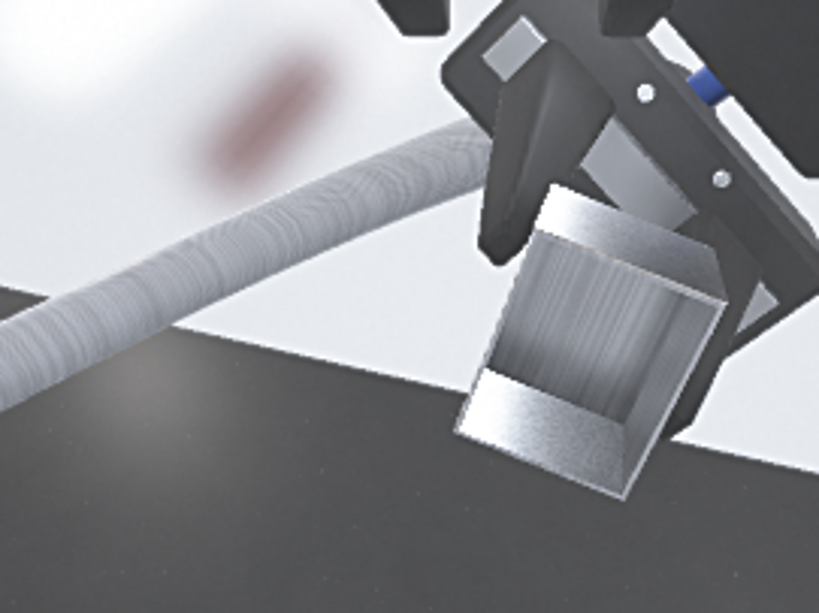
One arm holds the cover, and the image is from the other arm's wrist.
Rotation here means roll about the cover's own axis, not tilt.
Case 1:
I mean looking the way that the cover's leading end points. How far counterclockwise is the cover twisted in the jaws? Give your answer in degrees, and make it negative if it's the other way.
-26
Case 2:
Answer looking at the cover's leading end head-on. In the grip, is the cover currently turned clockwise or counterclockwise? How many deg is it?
26 deg counterclockwise
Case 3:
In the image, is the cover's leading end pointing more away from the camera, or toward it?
toward
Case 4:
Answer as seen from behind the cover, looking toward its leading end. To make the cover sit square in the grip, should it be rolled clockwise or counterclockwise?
counterclockwise
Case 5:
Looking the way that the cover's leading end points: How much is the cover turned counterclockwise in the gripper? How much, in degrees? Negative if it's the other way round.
-26
